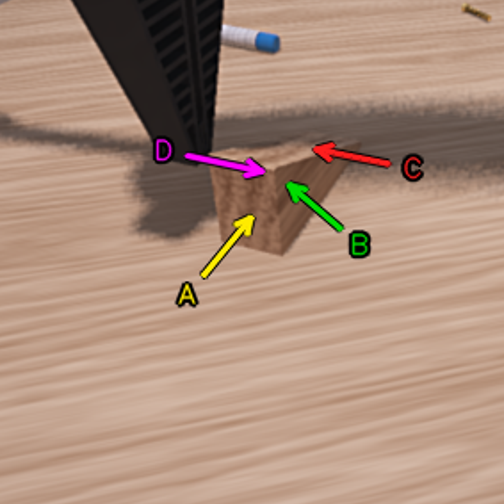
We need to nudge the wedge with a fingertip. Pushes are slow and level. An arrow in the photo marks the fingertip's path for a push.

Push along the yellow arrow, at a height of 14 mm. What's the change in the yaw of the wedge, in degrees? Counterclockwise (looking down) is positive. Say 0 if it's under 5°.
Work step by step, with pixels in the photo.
The push goes from (203, 275) to (250, 217).
In the photo, it goes mostly up.
The center of mass is at (282, 179).
The push's line passes through the center of mass.
Pushing up, through the center of mass, slides it with almost no turn.
Answer: 0
